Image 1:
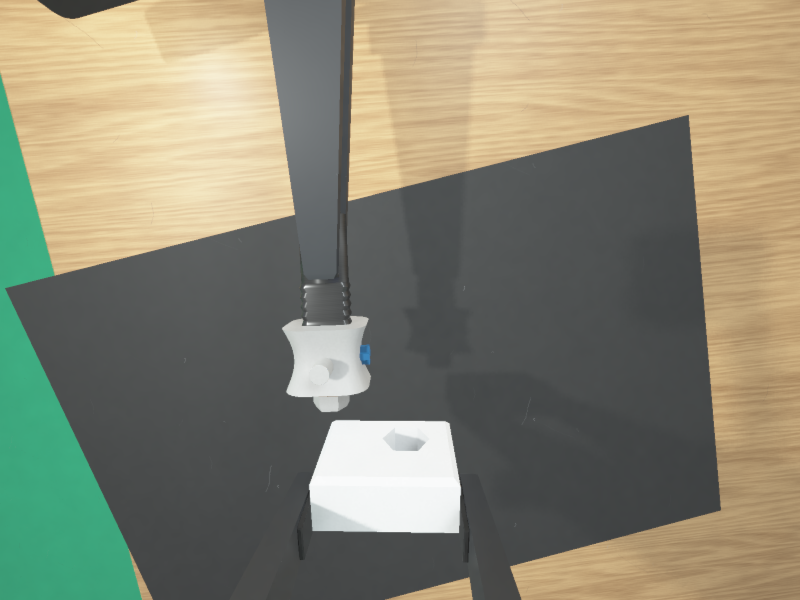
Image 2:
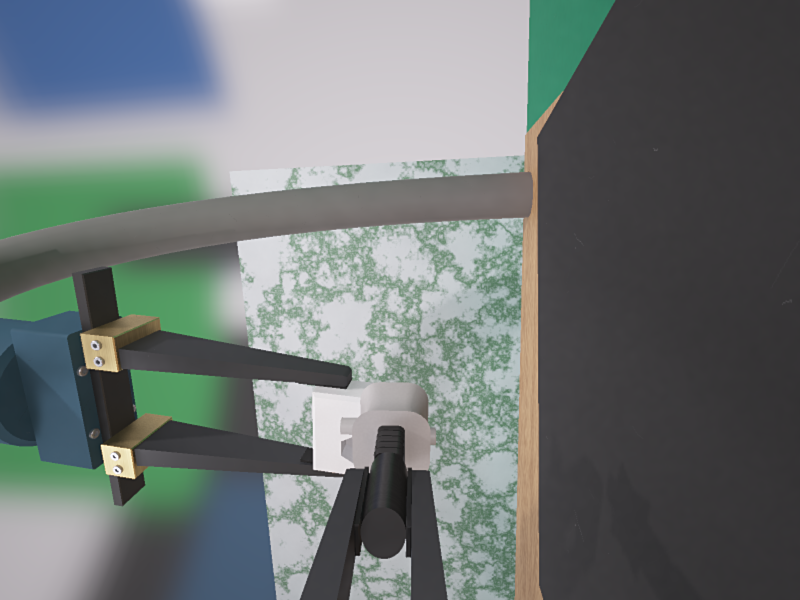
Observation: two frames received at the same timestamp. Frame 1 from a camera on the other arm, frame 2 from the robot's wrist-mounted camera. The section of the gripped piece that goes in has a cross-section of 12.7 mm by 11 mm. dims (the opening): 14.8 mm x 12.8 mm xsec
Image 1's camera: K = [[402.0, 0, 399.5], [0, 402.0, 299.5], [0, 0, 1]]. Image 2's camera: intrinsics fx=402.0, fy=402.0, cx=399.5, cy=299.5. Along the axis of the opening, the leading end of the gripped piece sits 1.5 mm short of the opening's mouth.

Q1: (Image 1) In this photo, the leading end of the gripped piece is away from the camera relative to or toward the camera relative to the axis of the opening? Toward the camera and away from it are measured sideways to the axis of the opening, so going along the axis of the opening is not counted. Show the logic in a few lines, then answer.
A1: Image 1: leading end at (331, 406), opening at (406, 438)
Image 2: leading end at (395, 403), opening at (354, 450)
Let g be the gap along the axis, d the offset away from image 1's camera, and s the offset to the right in image 1
s ≈ -24.2 mm
In image 1 it looks 10.7 mm out along the axis: 0.84 g + 0.53 d + 0.06 s = 10.7
In image 2 it looks 8.2 mm across the axis (right is positive): 0.91 d + 0.42 s = 8.2
Solving: g = 1.7 mm, d = 20.2 mm
Answer: Away
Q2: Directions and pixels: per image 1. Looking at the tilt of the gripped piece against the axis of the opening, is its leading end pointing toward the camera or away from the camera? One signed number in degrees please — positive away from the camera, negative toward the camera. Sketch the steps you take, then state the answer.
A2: If it were straight, the gripped piece would be seen about 62° from end-on
It's seen about 69° from end-on
Its tail end leans 69 - 62 = 7° away from the camera, so its leading end points toward the camera
Answer: -7
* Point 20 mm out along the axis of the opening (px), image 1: (405, 379)
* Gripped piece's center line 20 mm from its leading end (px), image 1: (328, 351)
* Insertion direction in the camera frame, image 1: [0.01, 0.97, 0.23]
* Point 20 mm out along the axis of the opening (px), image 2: (342, 481)
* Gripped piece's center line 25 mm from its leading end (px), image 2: (392, 438)
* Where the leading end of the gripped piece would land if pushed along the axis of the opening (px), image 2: (395, 401)
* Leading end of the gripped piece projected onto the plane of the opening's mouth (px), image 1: (332, 410)
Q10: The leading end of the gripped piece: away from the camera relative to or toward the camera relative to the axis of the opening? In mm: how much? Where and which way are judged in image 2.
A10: Toward, 30.1 mm
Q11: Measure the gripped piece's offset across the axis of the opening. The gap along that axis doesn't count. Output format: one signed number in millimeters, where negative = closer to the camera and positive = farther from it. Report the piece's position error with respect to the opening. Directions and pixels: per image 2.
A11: -30.1
